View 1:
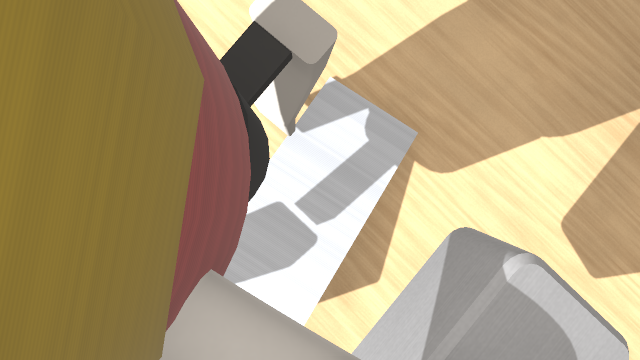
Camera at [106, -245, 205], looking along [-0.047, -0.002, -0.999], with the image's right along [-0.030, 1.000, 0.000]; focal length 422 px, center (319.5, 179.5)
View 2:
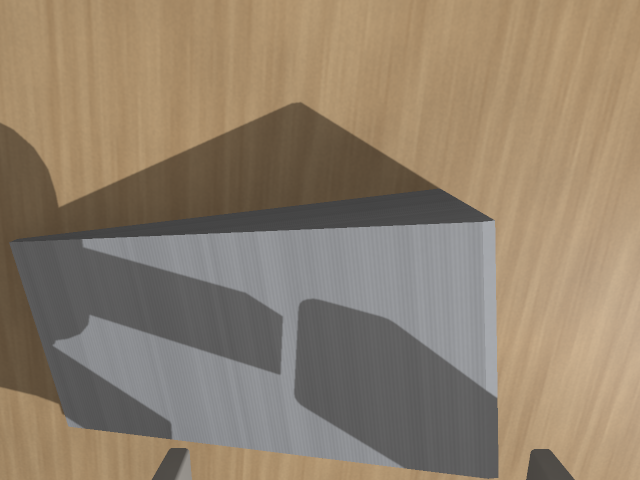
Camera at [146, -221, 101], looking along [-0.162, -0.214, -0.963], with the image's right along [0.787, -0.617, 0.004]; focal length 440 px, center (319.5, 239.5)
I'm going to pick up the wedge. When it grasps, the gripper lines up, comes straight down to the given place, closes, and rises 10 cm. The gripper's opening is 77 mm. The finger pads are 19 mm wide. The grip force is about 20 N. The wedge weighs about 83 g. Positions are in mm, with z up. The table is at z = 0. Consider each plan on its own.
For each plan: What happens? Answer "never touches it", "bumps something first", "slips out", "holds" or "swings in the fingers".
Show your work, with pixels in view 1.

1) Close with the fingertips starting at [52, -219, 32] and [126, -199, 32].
Open fingertips: [386, 70] and [429, 252]
Their height above the table: 32 mm
Way in: clear.
Between the pads: nothing. They close 19 mm short of it.
Answer: never touches it

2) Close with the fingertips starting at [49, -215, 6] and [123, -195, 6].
Open fingertips: [386, 80] and [425, 239]
Their height above the table: 6 mm
Way in: clear.
The fingers overlap it by 4 mm from their tips.
They meet a corner or a slope.
That's too steep for friction to hold.
Answer: slips out

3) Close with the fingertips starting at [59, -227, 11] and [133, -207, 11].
Open fingertips: [362, 98] and [401, 261]
Their height above the table: 11 mm
Way in: clear.
The fingers overlap it by 5 mm from their tips.
They meet a corner or a slope.
That's too steep for friction to hold.
Answer: slips out

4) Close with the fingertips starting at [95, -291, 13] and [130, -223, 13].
Open fingertips: [218, 172] and [366, 255]
Their height above the table: 13 mm
Way in: clear.
The fingers overlap it by 13 mm from their tips.
Width at the pads: 51 mm
Once gripped, the pads press on it head-on.
Weight: about 83 g
Center of mass: [300, 216], 1 mm horizontally from the middle of where it's gripped
The pads can hold that.
Answer: holds

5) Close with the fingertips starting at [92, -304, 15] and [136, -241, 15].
Open fingertips: [189, 163] and [326, 266]
Their height above the table: 15 mm
Way in: a finger hits the wedge at [320, 294].
Answer: bumps something first

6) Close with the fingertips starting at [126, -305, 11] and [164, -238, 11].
Open fingertips: [186, 239] and [331, 327]
Their height above the table: 11 mm
Way in: clear.
The fingers overlap it by 21 mm from their tips.
Width at the pads: 50 mm
Once gripped, the pads press on it head-on.
Weight: about 83 g
Center of mass: [300, 216], 34 mm horizontally from the middle of where it's gripped
The pads can hold that.
Answer: holds

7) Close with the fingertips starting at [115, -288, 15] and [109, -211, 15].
Open fingertips: [223, 215] and [394, 207]
Their height above the table: 15 mm
Way in: a finger hits the wedge at [212, 239].
Answer: bumps something first

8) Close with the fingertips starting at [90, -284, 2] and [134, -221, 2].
Open fingertips: [239, 163] and [368, 260]
Their height above the table: 2 mm
Way in: clear.
The fingers overlap it by 23 mm from their tips.
Width at the pads: 51 mm
Once gripped, the pads press on it head-on.
Weight: about 83 g
Center of mass: [300, 216], 2 mm horizontally from the middle of where it's gripped
The pads can hold that.
Answer: holds
